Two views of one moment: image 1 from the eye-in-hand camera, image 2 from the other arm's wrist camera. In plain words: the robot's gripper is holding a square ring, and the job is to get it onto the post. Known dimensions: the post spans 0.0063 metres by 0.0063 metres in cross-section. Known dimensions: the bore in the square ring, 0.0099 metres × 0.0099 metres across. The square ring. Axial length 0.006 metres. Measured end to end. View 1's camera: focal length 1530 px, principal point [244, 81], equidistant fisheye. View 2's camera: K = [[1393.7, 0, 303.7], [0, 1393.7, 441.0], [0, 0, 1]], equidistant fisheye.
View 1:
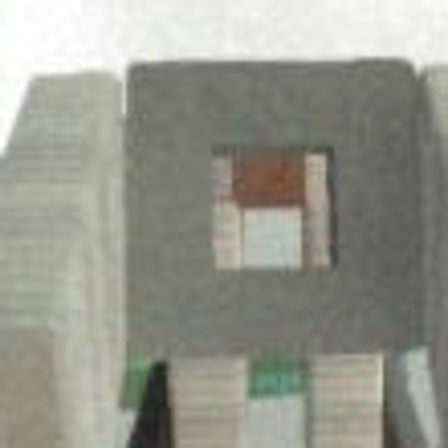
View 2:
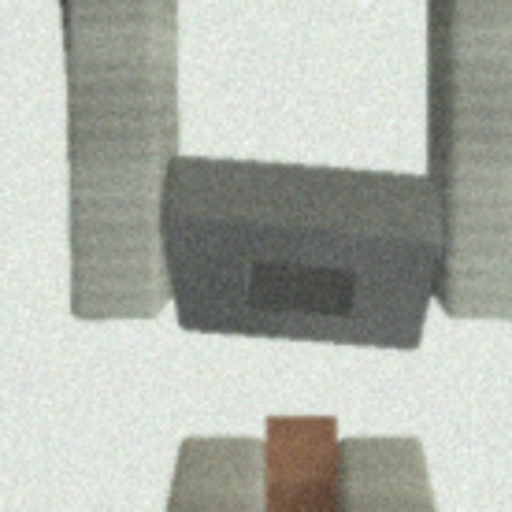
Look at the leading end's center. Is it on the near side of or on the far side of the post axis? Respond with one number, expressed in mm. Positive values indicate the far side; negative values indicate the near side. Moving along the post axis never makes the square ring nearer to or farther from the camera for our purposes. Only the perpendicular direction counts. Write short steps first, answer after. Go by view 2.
Leading end at [299, 289], post at [301, 421]
Gap along the axis ≈ 11.7 mm
Pushed straight on, it lands at [299, 417]
Its miss has a component of 4.1 px to the near side
Scale that way ≈ 1.66 px/mm
Offset = 4.1 / 1.66 = 2.5 mm
=> -2.5
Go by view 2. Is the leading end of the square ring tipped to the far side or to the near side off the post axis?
Near side
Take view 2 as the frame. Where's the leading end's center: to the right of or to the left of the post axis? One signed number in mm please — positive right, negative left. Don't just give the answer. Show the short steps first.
Leading end at [299, 289], post at [301, 421]
Gap along the axis ≈ 11.7 mm
Pushed straight on, it lands at [299, 417]
Its miss has a component of 2.2 px left
Scale that way ≈ 11.08 px/mm
Offset = 2.2 / 11.08 = 0.2 mm
=> -0.2
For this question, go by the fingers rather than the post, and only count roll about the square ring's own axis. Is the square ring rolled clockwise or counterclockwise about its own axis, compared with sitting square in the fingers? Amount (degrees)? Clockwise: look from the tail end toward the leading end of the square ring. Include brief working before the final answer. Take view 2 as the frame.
Across its leading end, its midline runs from [168, 279] to [430, 301]
Square in the fingers, that would run from [168, 279] to [431, 300]
So it's rolled about 1° counterclockwise
=> Counterclockwise, 1°
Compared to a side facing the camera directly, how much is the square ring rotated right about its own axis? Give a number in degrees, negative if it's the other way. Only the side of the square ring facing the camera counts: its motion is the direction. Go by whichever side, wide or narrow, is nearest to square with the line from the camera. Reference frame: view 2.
-2
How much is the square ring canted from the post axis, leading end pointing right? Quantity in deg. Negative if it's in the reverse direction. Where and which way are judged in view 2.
-5
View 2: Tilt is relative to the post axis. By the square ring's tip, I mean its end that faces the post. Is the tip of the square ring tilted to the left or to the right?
The tip is tilted to the left.
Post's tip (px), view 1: [270, 175]
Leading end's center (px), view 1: [269, 214]
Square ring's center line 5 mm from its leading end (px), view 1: [274, 207]
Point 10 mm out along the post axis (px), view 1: [270, 183]
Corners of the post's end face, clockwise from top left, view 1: [235, 142], [304, 140], [306, 209], [237, 210]
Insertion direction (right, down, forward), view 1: [0.02, 0.00, 1.00]
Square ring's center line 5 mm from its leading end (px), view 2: [304, 241]
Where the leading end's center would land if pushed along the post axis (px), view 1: [269, 202]
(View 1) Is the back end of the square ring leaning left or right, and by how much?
Right, 5°
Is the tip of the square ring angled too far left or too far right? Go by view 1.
Too far left
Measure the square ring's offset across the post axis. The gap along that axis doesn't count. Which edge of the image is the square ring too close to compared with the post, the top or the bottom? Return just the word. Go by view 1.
bottom
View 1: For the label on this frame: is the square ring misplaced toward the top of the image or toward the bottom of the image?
Bottom
